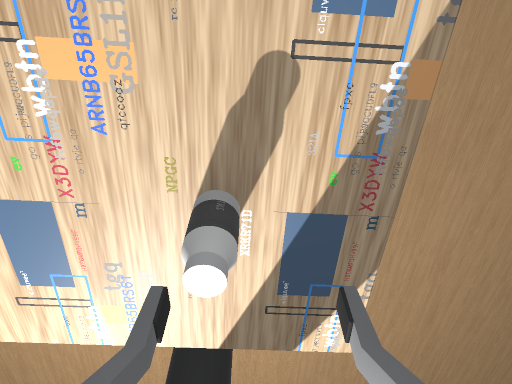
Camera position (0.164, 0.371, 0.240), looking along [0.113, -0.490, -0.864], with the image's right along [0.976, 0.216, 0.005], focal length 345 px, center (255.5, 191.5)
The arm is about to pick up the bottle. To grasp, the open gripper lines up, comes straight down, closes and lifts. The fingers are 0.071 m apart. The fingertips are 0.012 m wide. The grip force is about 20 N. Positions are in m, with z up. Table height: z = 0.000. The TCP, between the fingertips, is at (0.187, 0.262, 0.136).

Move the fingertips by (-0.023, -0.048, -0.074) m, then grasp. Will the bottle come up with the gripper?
Yes

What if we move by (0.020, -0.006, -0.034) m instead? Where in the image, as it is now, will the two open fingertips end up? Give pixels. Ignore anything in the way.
(220, 261) and (356, 261)

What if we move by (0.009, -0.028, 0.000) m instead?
(182, 341) and (335, 341)

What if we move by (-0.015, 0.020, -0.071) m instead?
(171, 172) and (297, 172)

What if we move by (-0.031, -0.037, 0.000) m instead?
(93, 342) and (246, 342)
